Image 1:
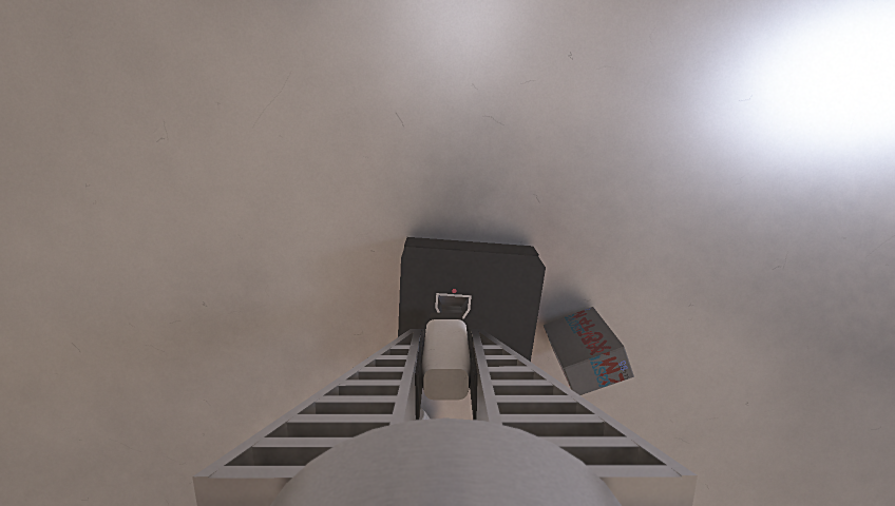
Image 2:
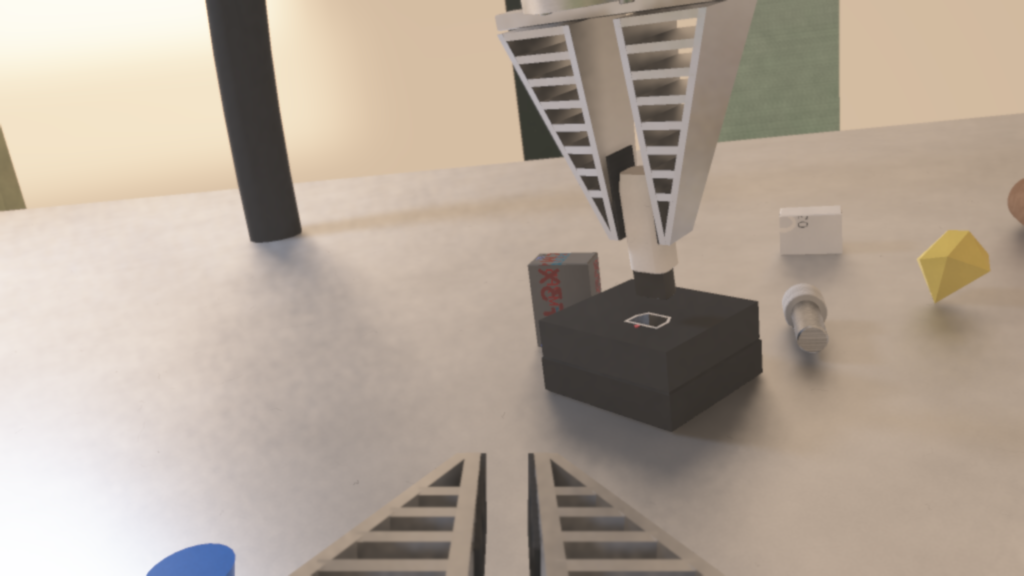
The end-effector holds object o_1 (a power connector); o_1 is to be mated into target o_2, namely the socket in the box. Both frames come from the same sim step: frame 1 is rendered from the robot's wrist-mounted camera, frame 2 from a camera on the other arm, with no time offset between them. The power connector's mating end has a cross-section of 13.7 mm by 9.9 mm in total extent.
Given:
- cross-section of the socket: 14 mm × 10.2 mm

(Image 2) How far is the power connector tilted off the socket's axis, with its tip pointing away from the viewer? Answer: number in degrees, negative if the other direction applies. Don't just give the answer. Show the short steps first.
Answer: Tip at (658, 293)
30 mm back along its center line: (648, 219)
If it were straight, that would be at (652, 217)
The difference has a component of 1.3 px toward the viewer
At about 0.64 px/mm, that's 1.3 / 0.64 = 2.0 mm
Its tail end leans asin(2.0 / 30) = 4° that way, so its tip points away from the viewer
So: 4
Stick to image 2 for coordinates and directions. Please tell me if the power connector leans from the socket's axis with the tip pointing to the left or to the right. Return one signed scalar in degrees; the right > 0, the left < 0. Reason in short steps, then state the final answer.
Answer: Tip at (658, 293)
30 mm back along its center line: (648, 219)
If it were straight, that would be at (652, 217)
The difference has a component of 4.8 px to the left
At about 2.72 px/mm, that's 4.8 / 2.72 = 1.8 mm
Its tail end leans asin(1.8 / 30) = 3° that way, so its tip points to the right
So: 3
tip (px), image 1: (446, 322)
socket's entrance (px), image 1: (452, 306)
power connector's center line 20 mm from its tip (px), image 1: (446, 343)
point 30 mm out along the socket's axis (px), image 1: (453, 340)
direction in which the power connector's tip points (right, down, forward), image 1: [-0.01, -0.22, 0.98]
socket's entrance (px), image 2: (650, 319)
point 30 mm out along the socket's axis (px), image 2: (644, 245)
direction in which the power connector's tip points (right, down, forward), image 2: [0.19, 0.91, 0.36]
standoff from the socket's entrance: 10.6 mm
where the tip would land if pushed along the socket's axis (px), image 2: (660, 318)
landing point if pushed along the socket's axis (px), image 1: (446, 311)
